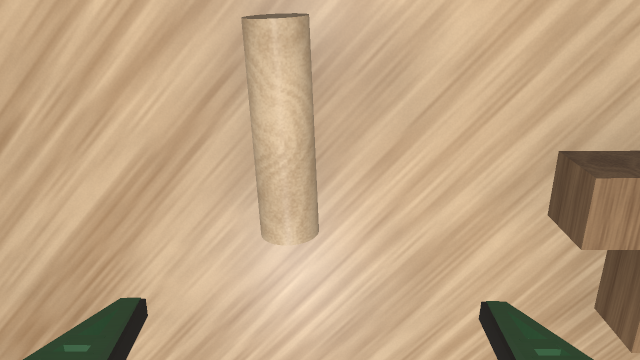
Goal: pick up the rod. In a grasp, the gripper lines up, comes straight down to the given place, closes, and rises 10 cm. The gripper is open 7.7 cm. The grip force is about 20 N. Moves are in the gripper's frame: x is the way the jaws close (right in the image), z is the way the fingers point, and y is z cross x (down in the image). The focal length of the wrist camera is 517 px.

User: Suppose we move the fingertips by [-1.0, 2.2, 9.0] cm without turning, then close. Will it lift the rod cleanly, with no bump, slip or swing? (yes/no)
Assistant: yes

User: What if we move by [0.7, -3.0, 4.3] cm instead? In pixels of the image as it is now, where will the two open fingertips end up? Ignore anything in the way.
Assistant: [207, 130] and [474, 133]
